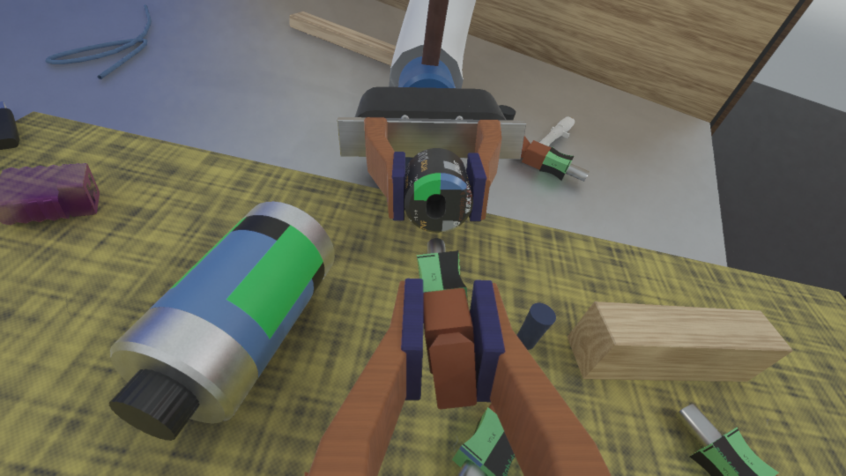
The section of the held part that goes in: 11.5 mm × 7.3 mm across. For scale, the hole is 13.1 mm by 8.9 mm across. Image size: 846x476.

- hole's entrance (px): (436, 206)
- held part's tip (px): (436, 249)
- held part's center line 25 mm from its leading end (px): (441, 289)
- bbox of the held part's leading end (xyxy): [427, 238, 444, 259]
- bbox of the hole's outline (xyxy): [426, 194, 445, 218]
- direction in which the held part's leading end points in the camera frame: [-0.06, -0.56, 0.83]
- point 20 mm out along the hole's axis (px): (438, 230)
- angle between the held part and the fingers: 5 degrees
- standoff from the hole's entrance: 31.4 mm
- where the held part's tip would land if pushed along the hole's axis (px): (432, 209)
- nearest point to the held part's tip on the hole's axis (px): (439, 246)

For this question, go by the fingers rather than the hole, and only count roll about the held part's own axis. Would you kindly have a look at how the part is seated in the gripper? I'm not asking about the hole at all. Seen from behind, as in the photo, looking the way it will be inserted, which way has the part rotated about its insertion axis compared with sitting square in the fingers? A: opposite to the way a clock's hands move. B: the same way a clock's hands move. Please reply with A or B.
A

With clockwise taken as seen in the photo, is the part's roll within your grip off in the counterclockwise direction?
Yes

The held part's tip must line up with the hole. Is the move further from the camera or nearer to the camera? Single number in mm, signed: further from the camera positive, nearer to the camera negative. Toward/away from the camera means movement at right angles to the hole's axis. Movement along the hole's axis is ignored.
-1.2

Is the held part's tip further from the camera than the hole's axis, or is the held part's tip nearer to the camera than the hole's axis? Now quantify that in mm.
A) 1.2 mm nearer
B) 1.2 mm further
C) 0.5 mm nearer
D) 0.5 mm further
B

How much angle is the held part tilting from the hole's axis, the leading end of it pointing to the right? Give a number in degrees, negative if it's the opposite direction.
-2

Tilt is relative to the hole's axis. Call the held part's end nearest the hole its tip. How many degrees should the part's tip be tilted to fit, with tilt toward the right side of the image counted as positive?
2°

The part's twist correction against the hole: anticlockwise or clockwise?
The twist correction is clockwise.

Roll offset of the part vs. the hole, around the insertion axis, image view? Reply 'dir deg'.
ccw 7

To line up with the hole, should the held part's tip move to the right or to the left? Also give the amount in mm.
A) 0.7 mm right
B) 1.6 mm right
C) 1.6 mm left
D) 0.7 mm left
B

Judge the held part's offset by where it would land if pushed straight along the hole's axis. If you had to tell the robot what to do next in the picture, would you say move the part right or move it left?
I'd say move it right.
